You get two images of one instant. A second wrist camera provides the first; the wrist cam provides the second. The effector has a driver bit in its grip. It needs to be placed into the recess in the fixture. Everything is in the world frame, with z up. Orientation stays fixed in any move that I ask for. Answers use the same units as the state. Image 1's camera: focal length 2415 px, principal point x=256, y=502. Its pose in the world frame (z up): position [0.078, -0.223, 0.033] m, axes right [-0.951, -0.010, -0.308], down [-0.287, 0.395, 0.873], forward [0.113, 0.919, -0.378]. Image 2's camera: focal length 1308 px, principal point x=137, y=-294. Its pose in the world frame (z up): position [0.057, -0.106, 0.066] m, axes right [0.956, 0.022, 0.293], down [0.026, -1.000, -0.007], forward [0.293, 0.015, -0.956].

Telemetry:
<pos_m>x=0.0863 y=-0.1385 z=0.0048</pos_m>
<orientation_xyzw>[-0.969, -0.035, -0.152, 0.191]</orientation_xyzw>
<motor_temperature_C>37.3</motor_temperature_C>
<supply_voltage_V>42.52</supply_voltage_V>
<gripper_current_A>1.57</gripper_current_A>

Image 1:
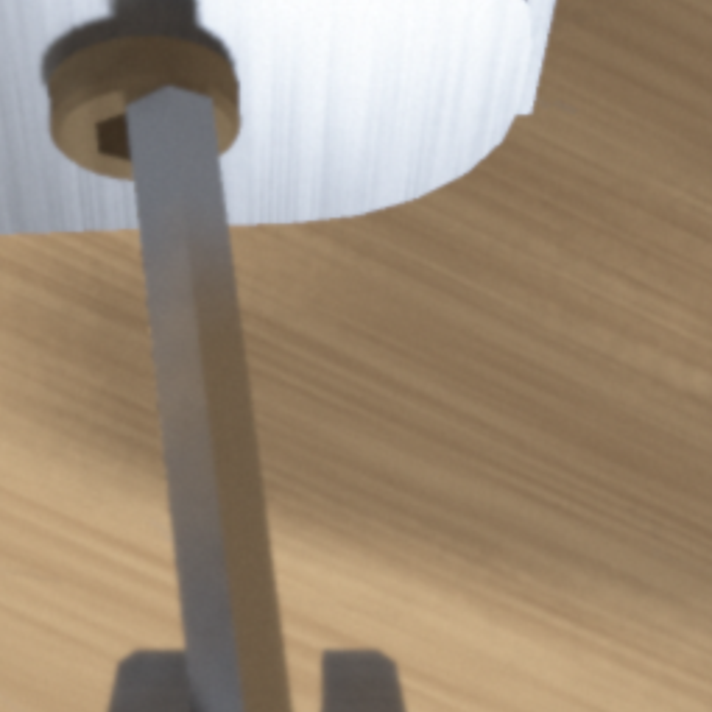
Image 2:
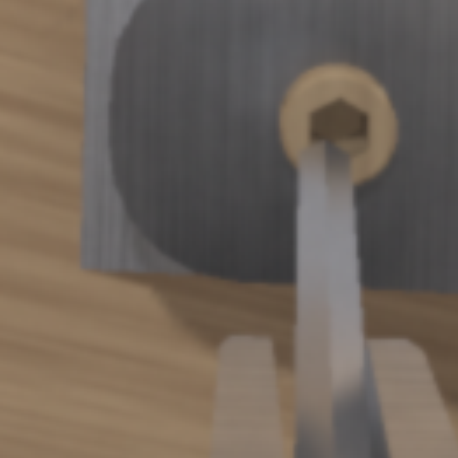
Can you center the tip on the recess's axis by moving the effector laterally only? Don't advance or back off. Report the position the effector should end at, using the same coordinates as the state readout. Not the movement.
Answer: x=0.0873 y=-0.1362 z=0.0052
